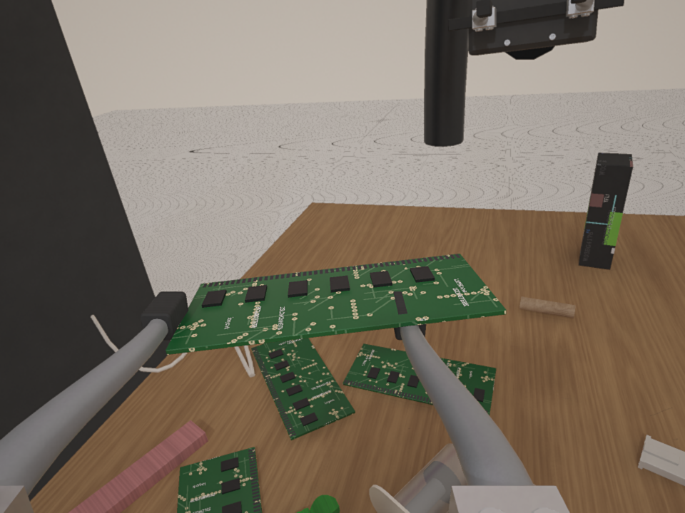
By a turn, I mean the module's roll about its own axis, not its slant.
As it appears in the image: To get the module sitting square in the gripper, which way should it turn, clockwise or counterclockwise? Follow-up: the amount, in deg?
6° clockwise

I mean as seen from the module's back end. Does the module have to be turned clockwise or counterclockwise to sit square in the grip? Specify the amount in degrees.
6° clockwise

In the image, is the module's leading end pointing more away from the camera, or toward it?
Away
